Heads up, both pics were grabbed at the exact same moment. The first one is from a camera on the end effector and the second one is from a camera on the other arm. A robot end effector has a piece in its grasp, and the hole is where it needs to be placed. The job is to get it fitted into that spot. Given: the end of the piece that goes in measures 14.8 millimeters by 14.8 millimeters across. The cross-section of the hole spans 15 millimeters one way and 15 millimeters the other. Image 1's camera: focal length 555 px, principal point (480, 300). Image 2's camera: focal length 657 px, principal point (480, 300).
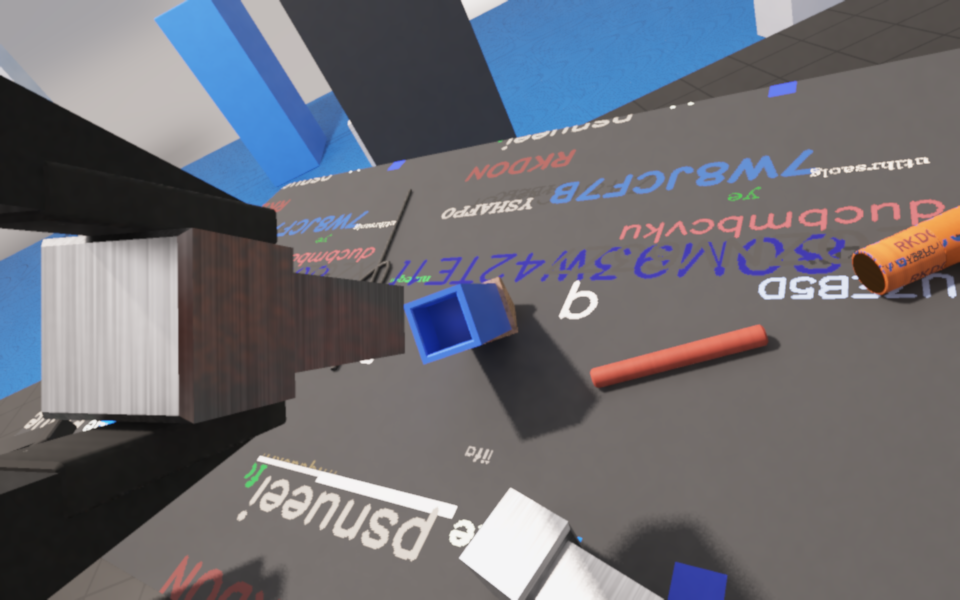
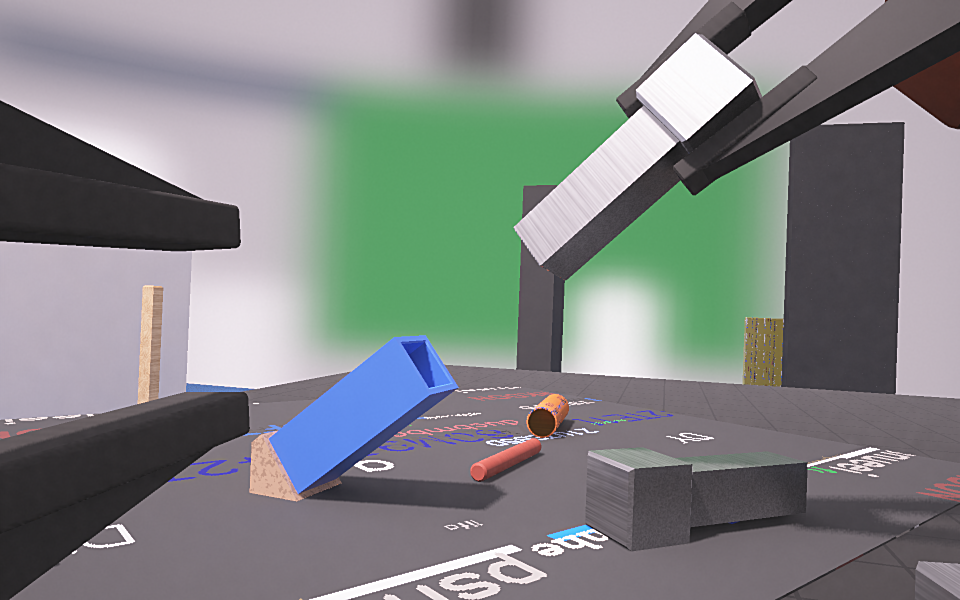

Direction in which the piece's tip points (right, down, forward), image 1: [0.26, 0.02, 0.97]
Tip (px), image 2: (539, 254)
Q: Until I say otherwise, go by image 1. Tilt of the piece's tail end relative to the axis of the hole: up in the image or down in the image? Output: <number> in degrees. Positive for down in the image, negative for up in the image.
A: -4
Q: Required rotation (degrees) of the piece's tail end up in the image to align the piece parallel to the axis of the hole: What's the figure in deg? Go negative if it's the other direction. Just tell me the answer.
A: -4
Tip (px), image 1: (374, 320)
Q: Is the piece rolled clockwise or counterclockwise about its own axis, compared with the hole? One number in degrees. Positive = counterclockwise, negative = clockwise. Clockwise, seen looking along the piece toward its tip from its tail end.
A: -18
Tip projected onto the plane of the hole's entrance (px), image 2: (418, 349)
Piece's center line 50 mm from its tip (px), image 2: (685, 122)
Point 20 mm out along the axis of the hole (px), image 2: (479, 323)
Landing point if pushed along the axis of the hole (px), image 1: (435, 310)
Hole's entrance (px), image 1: (441, 324)
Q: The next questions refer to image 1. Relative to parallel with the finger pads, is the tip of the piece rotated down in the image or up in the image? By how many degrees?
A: Down, 3°
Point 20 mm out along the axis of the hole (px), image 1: (419, 330)
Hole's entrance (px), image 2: (427, 363)
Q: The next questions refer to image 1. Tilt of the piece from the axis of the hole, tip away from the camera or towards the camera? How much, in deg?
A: Towards, 1°
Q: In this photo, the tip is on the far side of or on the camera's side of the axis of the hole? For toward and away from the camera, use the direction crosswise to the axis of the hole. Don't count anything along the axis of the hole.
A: Far side
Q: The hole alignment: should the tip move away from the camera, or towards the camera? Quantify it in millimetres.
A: Towards, 0.9 mm
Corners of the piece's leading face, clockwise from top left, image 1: (343, 288), (404, 286), (405, 353), (344, 353)
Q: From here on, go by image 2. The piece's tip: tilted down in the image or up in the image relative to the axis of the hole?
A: Down
